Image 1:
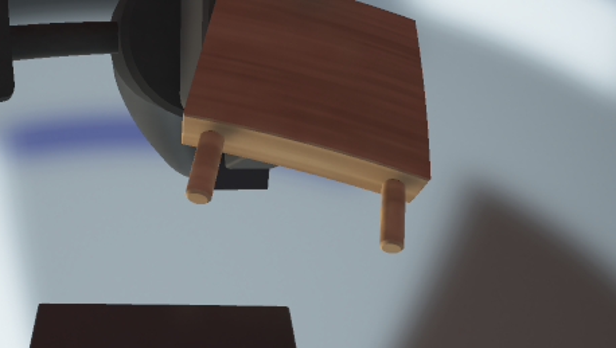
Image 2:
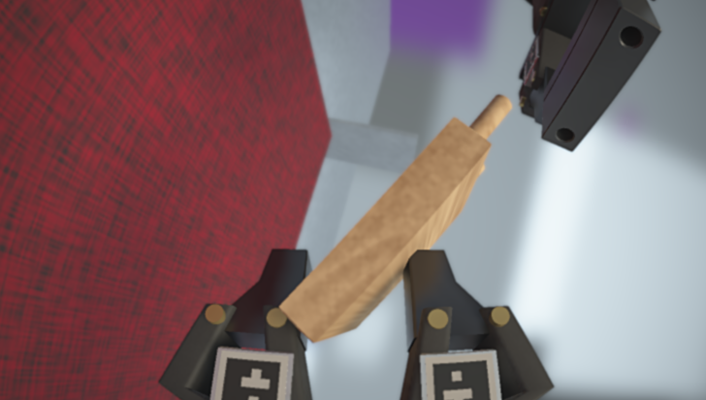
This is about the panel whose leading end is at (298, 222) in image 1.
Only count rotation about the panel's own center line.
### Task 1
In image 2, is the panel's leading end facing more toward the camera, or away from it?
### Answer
Away
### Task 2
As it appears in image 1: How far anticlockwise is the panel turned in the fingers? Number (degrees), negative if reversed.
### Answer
-12
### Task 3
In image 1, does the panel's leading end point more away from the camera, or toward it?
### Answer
Toward
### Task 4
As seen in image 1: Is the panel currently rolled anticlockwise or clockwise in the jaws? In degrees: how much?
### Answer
12° clockwise
